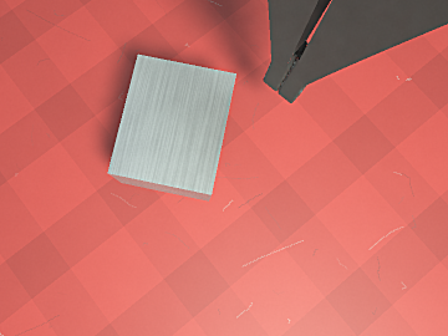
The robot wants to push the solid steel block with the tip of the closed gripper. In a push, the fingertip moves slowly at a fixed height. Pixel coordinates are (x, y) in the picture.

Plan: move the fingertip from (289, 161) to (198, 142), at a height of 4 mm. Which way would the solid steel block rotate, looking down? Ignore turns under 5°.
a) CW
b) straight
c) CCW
b
